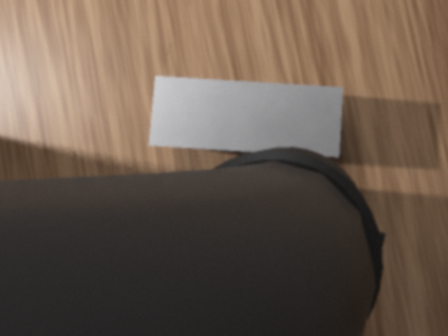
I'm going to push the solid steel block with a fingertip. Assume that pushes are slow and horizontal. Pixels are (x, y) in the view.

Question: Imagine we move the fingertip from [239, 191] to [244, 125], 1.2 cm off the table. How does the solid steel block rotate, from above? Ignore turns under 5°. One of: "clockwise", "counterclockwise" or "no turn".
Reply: clockwise
